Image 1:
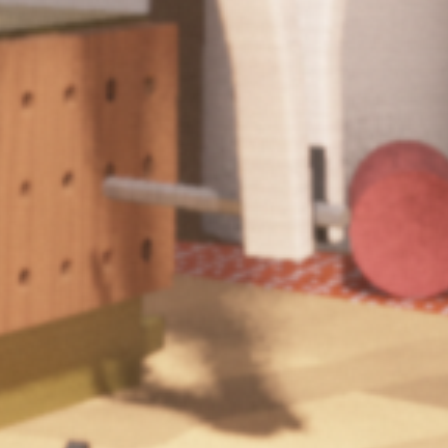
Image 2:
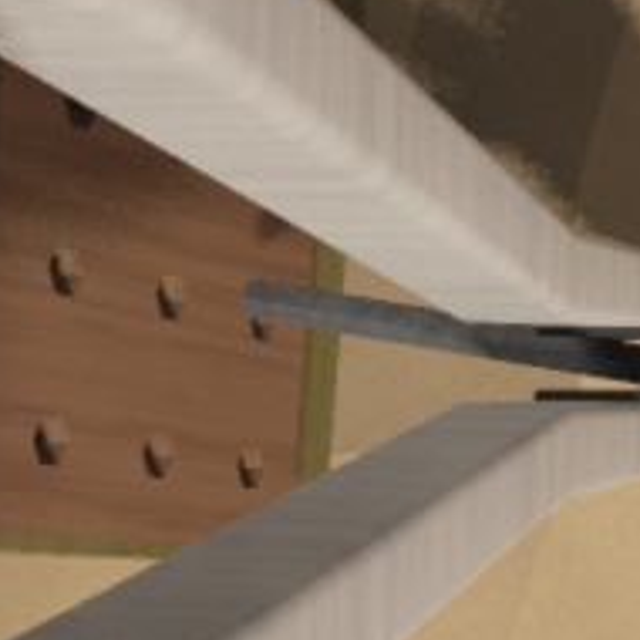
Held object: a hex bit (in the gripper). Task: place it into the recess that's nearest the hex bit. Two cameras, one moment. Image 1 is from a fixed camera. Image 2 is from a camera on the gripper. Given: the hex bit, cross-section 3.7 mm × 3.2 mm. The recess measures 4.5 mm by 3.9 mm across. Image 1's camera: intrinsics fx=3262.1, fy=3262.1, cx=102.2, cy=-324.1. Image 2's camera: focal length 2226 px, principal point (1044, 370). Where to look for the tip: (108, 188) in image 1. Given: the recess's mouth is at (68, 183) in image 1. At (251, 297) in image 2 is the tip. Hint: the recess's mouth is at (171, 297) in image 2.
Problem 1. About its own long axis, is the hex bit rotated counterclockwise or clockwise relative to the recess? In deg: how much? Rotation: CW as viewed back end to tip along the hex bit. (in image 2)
Unclear from this view: somewhere between 20 degrees clockwise and 11 degrees counterclockwise. A closer look or another angle would help.

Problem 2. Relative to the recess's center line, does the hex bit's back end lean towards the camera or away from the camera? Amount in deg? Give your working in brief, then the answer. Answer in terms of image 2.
If it were straight, the hex bit would be seen about 58° from end-on
It's seen about 57° from end-on
Its back end leans 58 - 57 = 1° towards the camera, so its tip points away from the camera
Answer: 1 degree towards

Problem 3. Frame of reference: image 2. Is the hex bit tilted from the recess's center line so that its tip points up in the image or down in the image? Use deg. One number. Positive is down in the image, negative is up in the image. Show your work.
Tip at (251, 297)
30 mm back along its center line: (575, 353)
If it were straight, that would be at (581, 301)
The difference has a component of 51.4 px down in the image
At about 12.27 px/mm, that's 51.4 / 12.27 = 4.2 mm
Its back end leans asin(4.2 / 30) = 8° that way, so its tip points up in the image
Answer: -8

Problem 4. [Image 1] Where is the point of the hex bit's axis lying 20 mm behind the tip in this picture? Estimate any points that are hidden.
(208, 200)

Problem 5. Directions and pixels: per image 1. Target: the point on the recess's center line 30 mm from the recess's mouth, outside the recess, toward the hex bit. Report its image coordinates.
(232, 198)

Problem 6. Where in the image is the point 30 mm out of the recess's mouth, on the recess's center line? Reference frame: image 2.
(497, 301)

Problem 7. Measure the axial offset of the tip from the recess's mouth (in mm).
7.4

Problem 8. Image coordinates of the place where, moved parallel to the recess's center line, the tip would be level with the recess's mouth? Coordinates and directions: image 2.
(173, 296)

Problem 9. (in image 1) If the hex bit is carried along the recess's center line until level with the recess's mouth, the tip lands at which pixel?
(68, 184)

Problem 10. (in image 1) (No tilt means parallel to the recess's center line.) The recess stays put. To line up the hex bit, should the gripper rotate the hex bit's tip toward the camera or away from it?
Rotate the tip 8° toward the camera.
